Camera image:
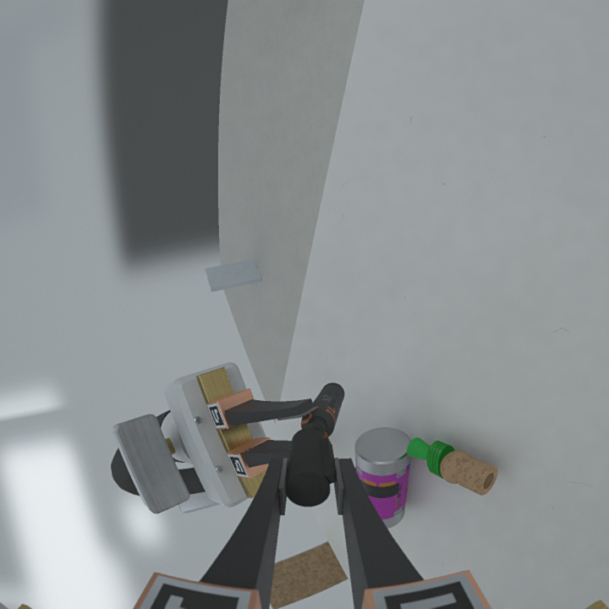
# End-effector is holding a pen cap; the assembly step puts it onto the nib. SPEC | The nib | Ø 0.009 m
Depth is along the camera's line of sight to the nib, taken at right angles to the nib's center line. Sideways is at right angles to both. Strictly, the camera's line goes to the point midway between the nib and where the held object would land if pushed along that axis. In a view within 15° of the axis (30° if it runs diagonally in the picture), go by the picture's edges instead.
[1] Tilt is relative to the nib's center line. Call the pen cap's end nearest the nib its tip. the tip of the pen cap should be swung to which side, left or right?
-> right

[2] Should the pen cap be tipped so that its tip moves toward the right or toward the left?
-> Its tip should move toward the right.

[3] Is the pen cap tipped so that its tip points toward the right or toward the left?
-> Its tip points toward the left.
